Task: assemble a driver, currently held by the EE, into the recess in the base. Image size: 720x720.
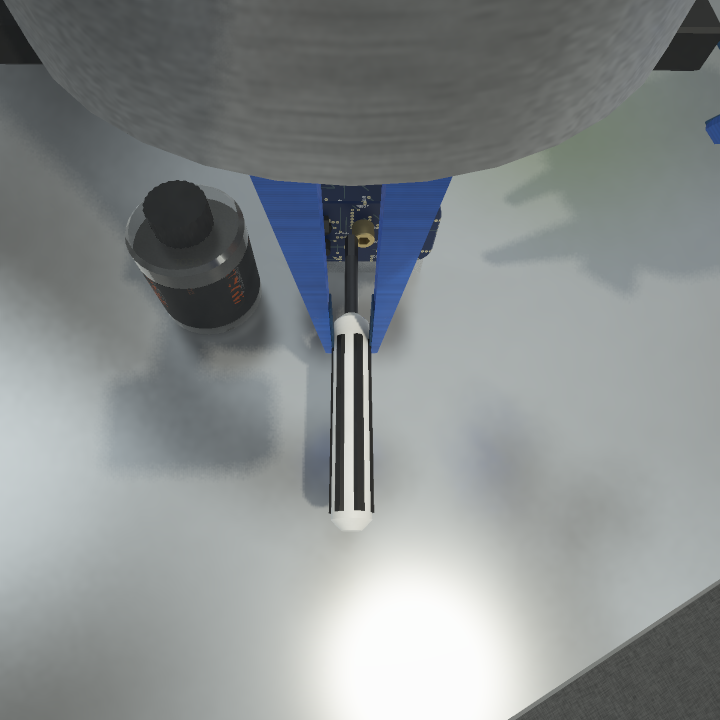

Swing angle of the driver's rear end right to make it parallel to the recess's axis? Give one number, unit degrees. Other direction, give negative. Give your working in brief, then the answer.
Tip at [351, 237]
50 mm back along its center line: [351, 354]
If it were straight, that would be at [354, 354]
The difference has a component of 3.0 px left
At about 2.9 px/mm, that's 3.0 / 2.9 = 1.0 mm
Its rear end leans asin(1.0 / 50) = 1° that way, so its tip points right
Answer: 1
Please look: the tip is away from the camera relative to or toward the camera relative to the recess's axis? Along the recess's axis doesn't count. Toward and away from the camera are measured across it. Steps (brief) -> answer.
Tip at [351, 237], recess at [363, 241]
Gap along the axis ≈ 1.8 mm
Pushed straight in, it lands at [351, 234]
Its miss has a component of 7.5 px toward the camera
Scale that way ≈ 1.65 px/mm
Offset = 7.5 / 1.65 = 4.5 mm
Answer: toward
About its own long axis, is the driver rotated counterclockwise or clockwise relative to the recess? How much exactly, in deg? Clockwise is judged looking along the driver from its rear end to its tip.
Hard to tell from this view: somewhere between 17 deg clockwise and 13 deg counterclockwise. A closer look or another angle would help.
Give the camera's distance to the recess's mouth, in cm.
19.5 cm
